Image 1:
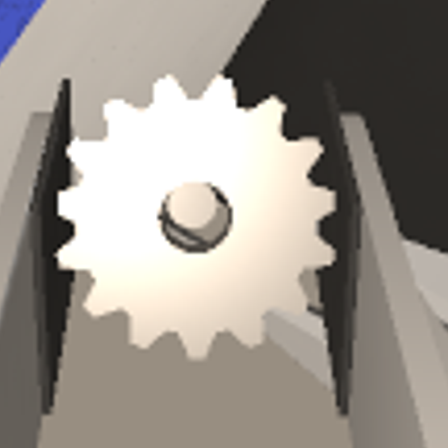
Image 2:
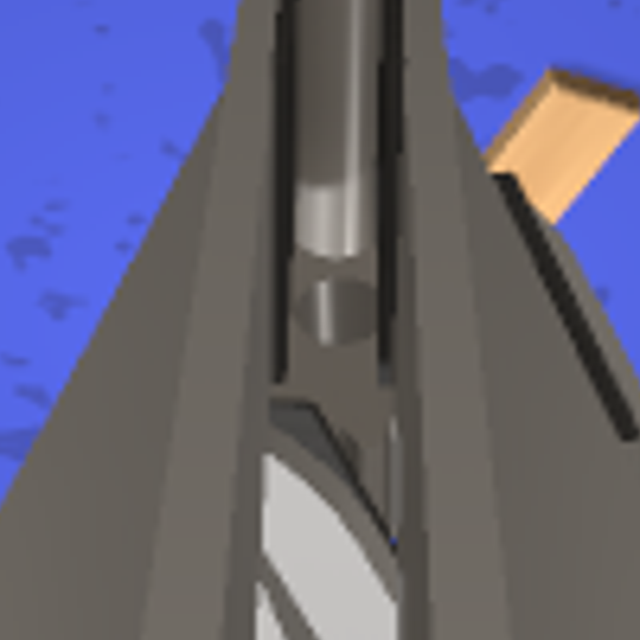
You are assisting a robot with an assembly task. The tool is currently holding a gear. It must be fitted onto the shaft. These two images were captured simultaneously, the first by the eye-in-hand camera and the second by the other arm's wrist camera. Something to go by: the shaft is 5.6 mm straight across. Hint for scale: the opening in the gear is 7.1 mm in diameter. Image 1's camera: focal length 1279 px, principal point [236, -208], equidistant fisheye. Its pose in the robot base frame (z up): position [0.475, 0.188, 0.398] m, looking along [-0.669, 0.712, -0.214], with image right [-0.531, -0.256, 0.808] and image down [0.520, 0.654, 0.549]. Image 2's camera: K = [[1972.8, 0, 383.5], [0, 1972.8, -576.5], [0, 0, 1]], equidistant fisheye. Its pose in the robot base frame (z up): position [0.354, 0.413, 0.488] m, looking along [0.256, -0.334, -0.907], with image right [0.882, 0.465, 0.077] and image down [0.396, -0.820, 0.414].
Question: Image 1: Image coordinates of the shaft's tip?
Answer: [192, 204]
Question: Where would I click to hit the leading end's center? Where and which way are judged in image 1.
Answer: [195, 211]
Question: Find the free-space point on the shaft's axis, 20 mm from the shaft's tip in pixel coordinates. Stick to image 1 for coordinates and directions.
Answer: [211, 211]
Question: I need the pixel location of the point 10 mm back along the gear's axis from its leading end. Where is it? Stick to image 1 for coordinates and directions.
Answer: [195, 215]
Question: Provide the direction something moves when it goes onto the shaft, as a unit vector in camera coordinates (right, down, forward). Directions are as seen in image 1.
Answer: [-0.12, 0.28, 0.95]
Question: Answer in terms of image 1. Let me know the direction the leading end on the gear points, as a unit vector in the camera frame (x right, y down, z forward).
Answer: [-0.03, 0.29, 0.96]
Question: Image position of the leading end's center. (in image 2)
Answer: [342, 310]
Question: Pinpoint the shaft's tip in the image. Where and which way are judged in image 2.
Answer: [335, 233]
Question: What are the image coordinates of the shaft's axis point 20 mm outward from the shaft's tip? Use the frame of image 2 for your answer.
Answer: [331, 424]
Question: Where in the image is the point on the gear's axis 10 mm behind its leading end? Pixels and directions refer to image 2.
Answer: [345, 396]
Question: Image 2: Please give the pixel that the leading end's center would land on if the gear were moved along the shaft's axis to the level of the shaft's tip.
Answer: [343, 233]
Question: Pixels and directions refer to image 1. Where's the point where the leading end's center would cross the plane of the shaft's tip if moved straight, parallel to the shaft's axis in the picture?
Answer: [189, 209]
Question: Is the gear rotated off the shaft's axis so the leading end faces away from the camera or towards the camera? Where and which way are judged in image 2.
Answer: Towards
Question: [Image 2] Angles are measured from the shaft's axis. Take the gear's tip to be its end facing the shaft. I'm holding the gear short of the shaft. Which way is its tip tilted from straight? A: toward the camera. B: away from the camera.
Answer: A
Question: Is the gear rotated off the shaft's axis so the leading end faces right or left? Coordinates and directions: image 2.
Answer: Left
